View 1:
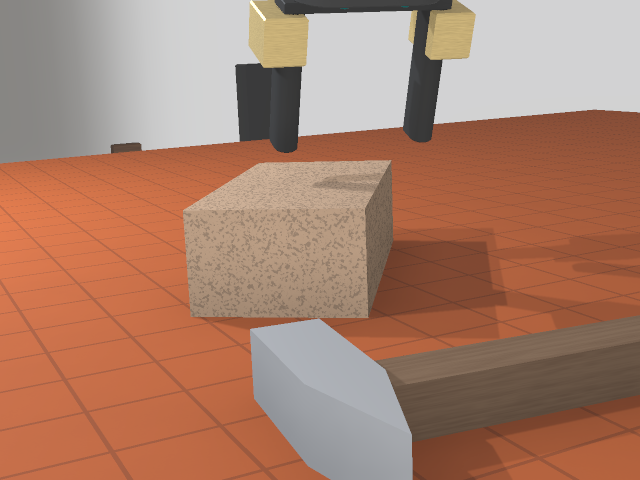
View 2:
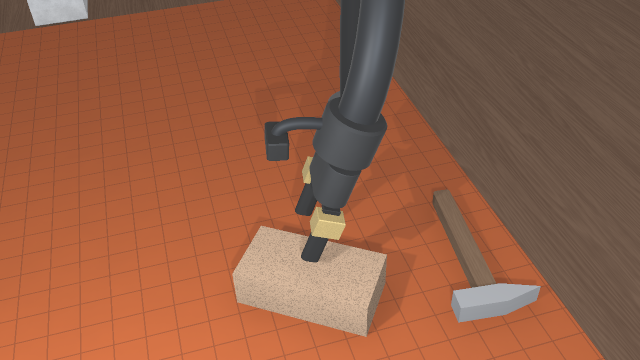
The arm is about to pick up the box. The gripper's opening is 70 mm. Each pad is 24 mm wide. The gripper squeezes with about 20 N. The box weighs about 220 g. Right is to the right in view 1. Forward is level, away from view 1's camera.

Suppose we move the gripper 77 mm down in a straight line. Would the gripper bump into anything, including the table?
Yes
